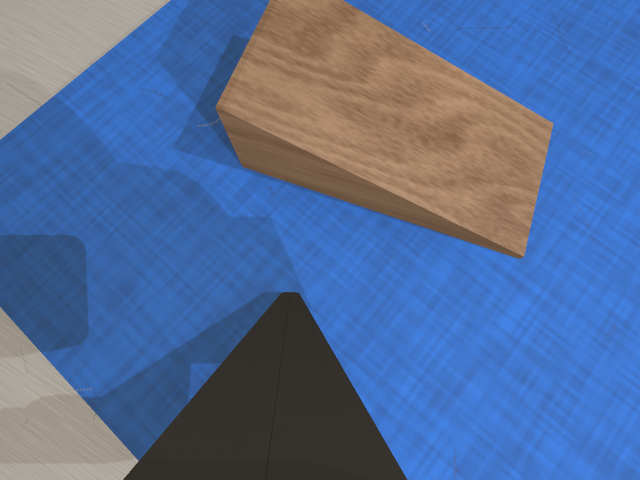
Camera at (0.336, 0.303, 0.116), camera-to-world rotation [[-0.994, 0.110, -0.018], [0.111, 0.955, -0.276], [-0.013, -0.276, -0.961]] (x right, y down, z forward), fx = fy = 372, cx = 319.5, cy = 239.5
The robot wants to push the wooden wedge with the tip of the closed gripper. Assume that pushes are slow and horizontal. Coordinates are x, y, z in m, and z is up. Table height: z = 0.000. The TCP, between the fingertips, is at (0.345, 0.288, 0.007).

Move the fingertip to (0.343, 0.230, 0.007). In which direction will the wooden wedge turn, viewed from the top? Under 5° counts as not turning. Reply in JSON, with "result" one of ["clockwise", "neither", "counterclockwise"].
{"result": "clockwise"}

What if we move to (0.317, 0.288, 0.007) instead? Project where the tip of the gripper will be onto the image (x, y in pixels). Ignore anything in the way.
(385, 287)
